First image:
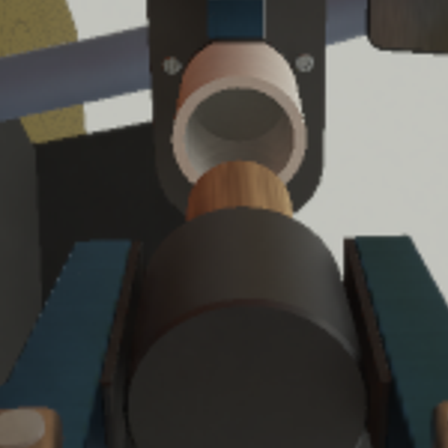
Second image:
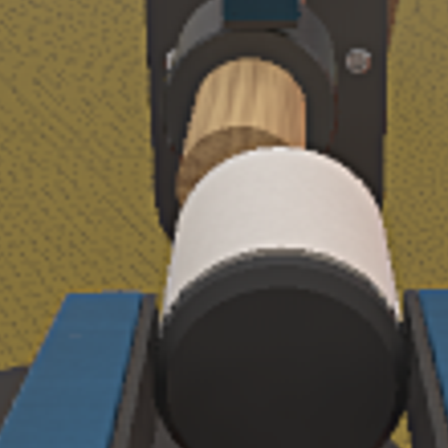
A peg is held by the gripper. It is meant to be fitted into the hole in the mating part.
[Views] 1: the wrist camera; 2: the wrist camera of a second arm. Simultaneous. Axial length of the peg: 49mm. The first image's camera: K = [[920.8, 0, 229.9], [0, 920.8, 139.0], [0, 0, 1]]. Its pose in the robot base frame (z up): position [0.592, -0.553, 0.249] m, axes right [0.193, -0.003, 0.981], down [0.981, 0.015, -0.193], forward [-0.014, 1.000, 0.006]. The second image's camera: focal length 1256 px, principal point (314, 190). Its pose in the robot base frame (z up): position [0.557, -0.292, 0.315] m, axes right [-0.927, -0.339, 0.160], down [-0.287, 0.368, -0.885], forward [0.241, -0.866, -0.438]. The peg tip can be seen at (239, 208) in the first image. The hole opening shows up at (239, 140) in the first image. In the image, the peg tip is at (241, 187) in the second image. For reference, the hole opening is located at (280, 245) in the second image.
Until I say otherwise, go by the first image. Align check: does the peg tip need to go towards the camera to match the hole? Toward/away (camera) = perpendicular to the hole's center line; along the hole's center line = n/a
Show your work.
The first image: tip at (239, 208), hole at (239, 140)
The second image: tip at (241, 187), hole at (280, 245)
Let g be the gap along the axis, d the offset away from the first image's camera, and s the offset to the right in the first image
s ≈ -0.2 mm
In the first image it looks 10.1 mm out along the axis: 0.35 g + 0.94 d = 10.1
In the second image it looks 6.8 mm out along the axis: 0.42 g + 0.91 s = 6.8
Solving: g = 16.6 mm, d = 4.6 mm
Answer: yes

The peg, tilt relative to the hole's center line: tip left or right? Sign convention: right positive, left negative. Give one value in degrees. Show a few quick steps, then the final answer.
Tip at (239, 208)
30 mm back along its center line: (243, 312)
If it were straight, that would be at (240, 316)
The difference has a component of 2.7 px right
At about 8.52 px/mm, that's 2.7 / 8.52 = 0.3 mm
Its rear end leans asin(0.3 / 30) = 1° that way, so its tip points left
Answer: -1
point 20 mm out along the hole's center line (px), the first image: (240, 189)
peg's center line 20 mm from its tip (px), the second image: (248, 128)
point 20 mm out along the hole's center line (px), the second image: (279, 175)
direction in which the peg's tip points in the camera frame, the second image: [0.01, 0.39, -0.92]
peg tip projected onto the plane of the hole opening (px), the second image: (237, 247)
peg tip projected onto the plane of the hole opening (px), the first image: (238, 165)
